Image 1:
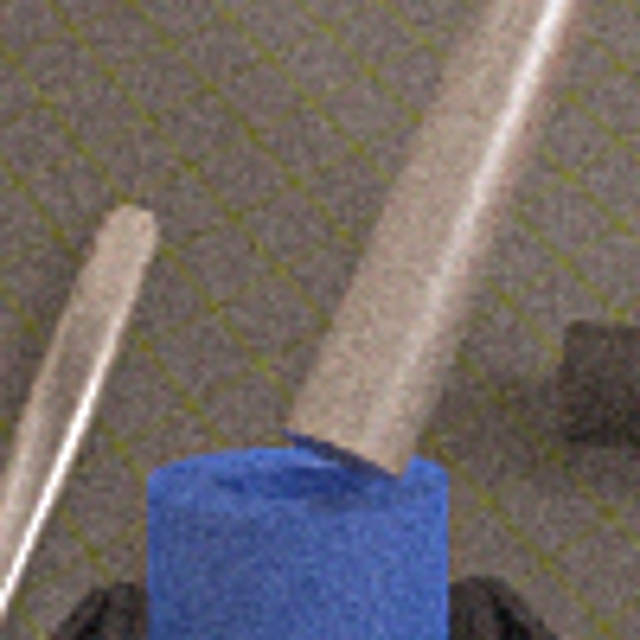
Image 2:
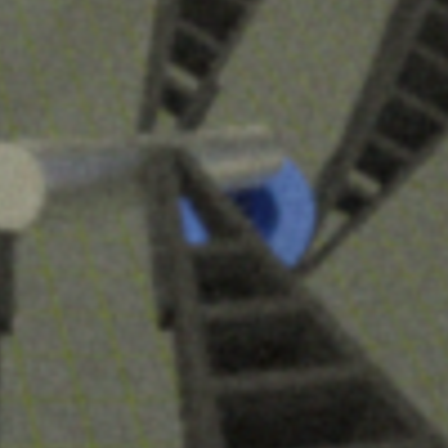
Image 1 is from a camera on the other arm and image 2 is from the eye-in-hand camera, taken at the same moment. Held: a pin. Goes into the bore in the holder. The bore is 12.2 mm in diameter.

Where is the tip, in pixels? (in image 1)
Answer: [340, 457]

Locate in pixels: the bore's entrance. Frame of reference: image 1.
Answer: [296, 478]

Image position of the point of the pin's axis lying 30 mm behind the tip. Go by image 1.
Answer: [492, 104]

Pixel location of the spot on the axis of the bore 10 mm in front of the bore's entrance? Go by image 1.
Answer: [294, 354]

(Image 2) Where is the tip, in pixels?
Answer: [256, 155]

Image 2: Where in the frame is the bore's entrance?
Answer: [239, 215]

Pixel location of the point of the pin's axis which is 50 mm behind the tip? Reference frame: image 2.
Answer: [84, 178]

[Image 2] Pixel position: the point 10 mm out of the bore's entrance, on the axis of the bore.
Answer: [249, 218]

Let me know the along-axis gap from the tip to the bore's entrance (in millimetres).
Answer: 3.8 mm

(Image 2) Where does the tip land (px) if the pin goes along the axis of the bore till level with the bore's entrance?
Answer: [253, 155]

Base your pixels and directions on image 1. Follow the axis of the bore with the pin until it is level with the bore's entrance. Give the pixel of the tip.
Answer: [341, 506]

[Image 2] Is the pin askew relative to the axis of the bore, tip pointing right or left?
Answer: right

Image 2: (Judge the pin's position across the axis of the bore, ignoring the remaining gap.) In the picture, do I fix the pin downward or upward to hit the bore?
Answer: Fix it downward in the picture.

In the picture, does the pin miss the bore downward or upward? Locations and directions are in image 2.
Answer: It misses upward in the picture.

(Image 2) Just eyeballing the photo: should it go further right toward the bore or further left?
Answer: It should go further left.

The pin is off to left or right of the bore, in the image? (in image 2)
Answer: Right

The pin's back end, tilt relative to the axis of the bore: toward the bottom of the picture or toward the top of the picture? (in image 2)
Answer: down

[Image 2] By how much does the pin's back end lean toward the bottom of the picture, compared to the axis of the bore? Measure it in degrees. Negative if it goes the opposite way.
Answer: 3

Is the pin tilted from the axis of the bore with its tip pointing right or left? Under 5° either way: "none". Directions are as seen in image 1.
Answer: left

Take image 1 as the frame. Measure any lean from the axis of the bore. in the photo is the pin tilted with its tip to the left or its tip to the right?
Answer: left
